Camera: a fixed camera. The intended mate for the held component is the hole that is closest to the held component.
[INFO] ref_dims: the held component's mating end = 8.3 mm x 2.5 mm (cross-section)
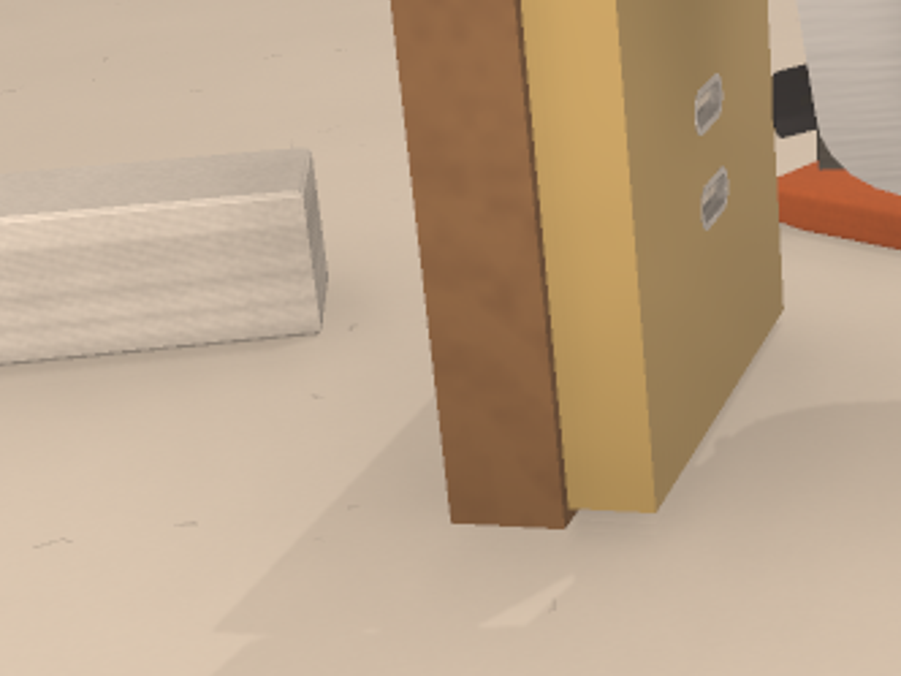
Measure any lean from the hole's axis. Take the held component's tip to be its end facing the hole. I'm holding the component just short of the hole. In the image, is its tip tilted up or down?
Down

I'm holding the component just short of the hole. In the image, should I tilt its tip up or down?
Up
